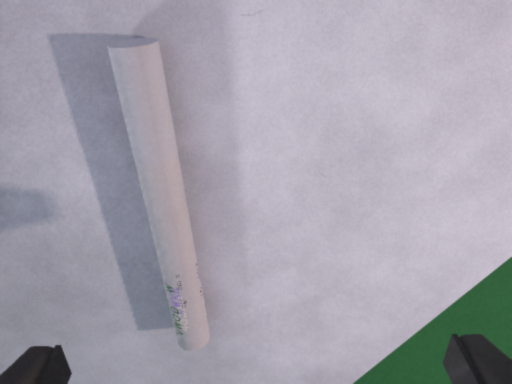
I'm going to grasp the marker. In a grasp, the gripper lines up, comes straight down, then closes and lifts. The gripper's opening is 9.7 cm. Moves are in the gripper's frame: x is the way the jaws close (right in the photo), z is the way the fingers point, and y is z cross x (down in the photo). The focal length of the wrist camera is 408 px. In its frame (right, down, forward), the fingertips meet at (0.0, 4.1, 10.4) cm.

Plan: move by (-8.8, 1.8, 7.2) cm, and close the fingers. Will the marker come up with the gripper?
No

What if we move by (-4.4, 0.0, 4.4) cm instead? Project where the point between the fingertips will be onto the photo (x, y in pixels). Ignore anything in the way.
(128, 250)

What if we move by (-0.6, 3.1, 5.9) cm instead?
(242, 284)

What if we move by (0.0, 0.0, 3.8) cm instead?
(254, 256)

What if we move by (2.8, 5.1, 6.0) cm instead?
(319, 312)
